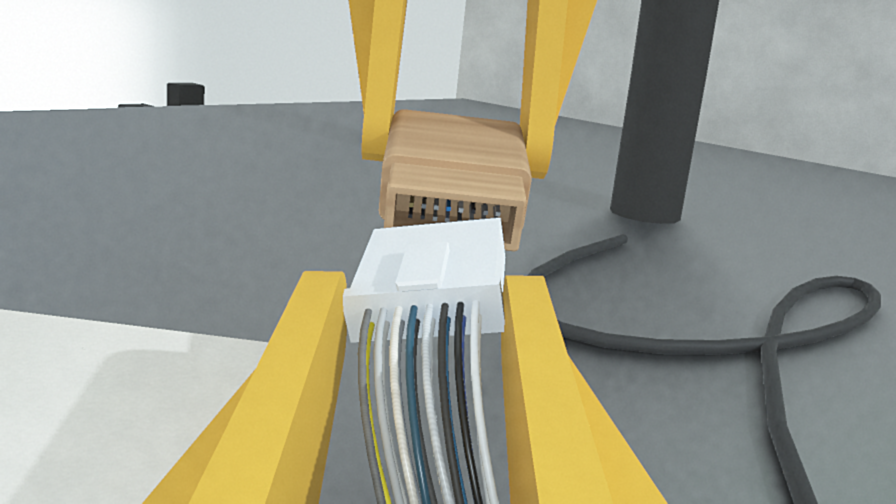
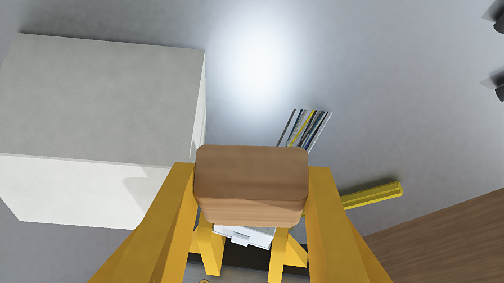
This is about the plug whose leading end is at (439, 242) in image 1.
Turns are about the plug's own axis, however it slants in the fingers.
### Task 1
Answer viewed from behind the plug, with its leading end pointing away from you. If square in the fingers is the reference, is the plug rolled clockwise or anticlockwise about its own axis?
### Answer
Anticlockwise
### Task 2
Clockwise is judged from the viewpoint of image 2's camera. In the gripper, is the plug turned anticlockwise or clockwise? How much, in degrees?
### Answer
Clockwise, 9°
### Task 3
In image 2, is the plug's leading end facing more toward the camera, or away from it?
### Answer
Toward
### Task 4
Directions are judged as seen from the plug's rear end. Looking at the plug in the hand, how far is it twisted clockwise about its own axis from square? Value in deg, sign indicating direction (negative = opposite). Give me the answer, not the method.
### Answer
-9
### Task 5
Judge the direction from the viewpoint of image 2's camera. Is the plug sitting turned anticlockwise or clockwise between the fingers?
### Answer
Clockwise
